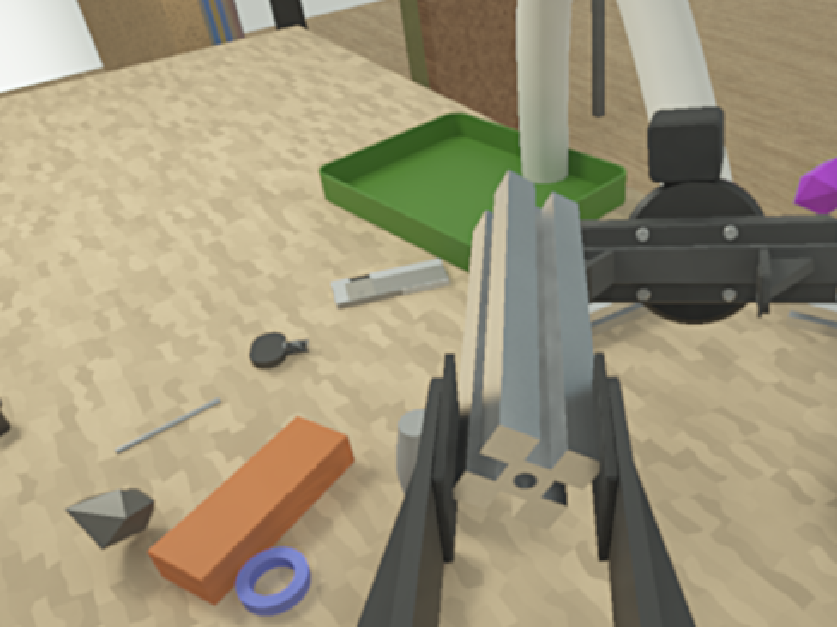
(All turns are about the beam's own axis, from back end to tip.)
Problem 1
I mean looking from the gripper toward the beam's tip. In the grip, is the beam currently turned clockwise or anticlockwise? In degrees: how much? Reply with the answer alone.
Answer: clockwise, 28°

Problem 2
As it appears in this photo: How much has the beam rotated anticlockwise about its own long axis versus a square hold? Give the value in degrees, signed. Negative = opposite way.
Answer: -28
